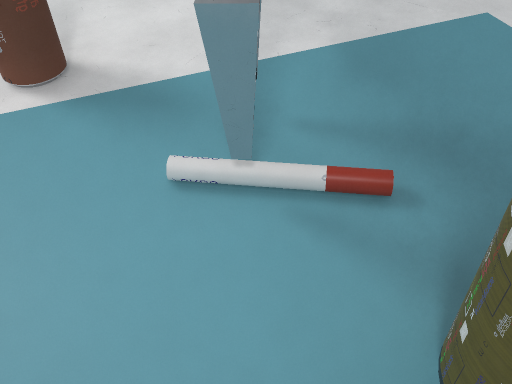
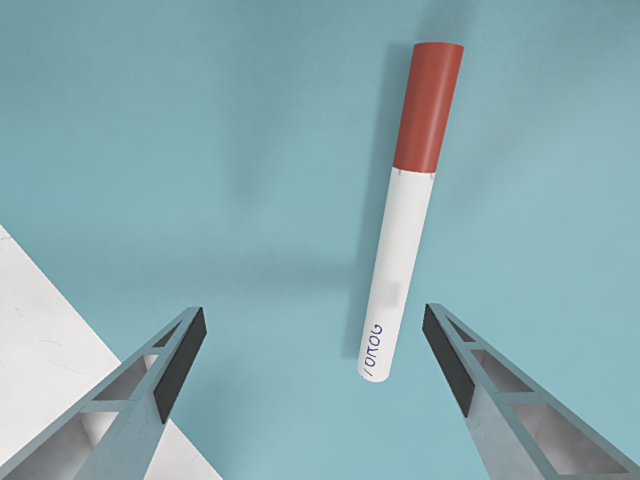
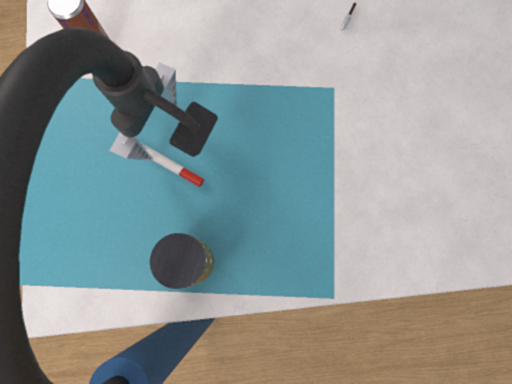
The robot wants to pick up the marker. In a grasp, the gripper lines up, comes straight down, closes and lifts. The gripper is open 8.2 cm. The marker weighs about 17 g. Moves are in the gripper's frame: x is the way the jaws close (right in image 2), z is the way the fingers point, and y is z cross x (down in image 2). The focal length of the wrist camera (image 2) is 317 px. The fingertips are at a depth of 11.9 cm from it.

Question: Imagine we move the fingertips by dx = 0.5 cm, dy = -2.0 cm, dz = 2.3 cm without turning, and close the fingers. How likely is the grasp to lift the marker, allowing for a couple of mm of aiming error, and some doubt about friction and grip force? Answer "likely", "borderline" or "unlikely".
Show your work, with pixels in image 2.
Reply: Open fingertips: [227, 246] and [423, 244]
Their height above the table: 0.8 cm
Way in: clear.
The fingers overlap it by 0.8 cm from their tips.
Width at the pads: 1.5 cm
Once gripped, the pads press on it head-on.
Weight: about 17 g
Center of mass: [399, 240], 0.2 cm horizontally from the middle of where it's gripped
The pads can hold that.
Answer: likely

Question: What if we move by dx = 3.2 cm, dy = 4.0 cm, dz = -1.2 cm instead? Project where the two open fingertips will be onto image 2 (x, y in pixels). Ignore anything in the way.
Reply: [292, 421] and [500, 416]

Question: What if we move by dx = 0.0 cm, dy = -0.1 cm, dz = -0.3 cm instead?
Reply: [202, 322] and [426, 318]

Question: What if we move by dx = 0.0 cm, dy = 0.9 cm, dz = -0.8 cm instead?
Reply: [201, 353] and [427, 349]

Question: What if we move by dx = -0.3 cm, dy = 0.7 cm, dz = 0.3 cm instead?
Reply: [202, 330] and [410, 327]

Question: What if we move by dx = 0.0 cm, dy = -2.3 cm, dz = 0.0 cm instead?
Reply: [195, 266] and [431, 263]

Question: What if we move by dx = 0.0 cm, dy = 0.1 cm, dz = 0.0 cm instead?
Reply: [205, 322] and [423, 319]

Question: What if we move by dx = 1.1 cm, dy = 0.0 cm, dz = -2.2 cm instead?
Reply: [220, 363] and [482, 359]
